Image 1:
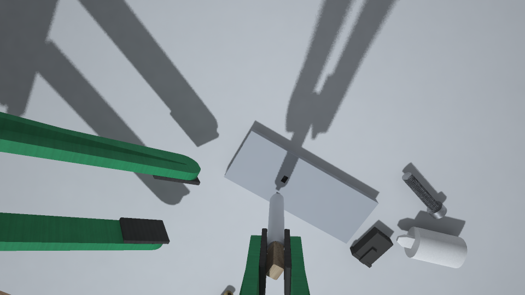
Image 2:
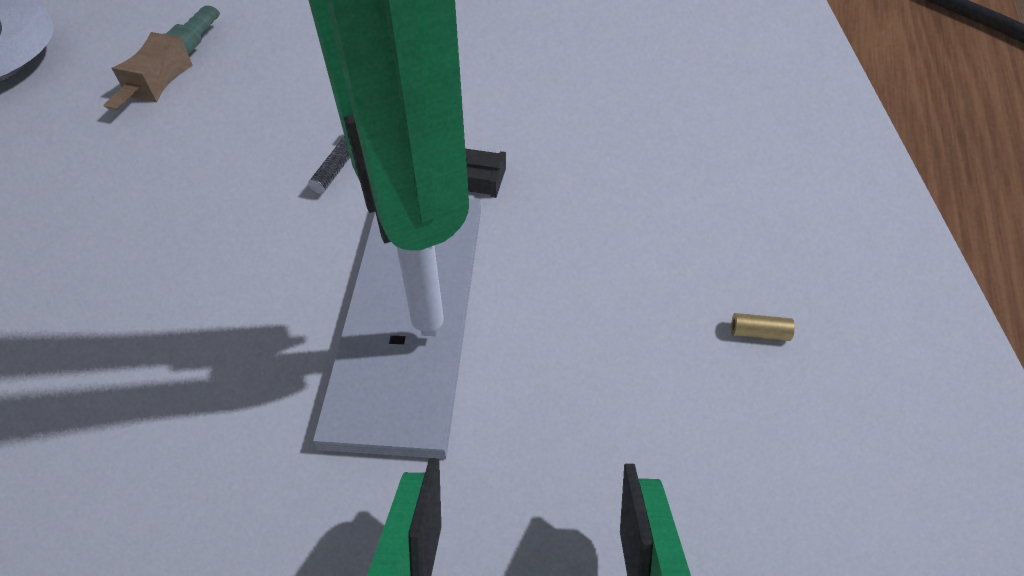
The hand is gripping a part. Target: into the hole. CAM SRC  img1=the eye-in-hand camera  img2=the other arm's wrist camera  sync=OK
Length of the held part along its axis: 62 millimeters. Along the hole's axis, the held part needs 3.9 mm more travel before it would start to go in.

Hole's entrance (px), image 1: [284, 179]
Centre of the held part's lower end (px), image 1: [276, 195]
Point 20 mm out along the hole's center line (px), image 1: [285, 195]
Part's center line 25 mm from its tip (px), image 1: [276, 219]
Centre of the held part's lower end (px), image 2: [429, 332]
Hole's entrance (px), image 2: [397, 339]
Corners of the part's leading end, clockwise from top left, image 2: [423, 328], [437, 329], [436, 336], [421, 335]
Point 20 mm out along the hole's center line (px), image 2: [385, 294]
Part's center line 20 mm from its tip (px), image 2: [421, 285]
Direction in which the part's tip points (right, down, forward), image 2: [0.00, 0.61, 0.79]
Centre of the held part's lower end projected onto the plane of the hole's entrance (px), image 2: [431, 340]
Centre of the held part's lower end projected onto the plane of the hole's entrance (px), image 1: [276, 191]
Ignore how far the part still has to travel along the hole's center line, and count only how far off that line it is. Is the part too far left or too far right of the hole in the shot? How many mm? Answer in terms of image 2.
Right, 8.6 mm
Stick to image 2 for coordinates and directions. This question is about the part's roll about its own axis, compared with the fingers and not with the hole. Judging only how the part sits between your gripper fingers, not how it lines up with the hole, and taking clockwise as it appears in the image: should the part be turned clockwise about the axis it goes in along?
No
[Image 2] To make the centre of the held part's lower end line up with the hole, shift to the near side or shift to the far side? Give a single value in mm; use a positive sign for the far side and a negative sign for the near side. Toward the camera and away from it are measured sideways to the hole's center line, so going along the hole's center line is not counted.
+2.6
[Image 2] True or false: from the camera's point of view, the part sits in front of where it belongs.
True
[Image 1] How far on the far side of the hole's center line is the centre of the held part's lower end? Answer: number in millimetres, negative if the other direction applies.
+7.8
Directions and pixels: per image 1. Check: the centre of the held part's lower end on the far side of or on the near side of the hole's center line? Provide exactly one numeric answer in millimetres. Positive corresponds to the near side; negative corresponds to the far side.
-7.8
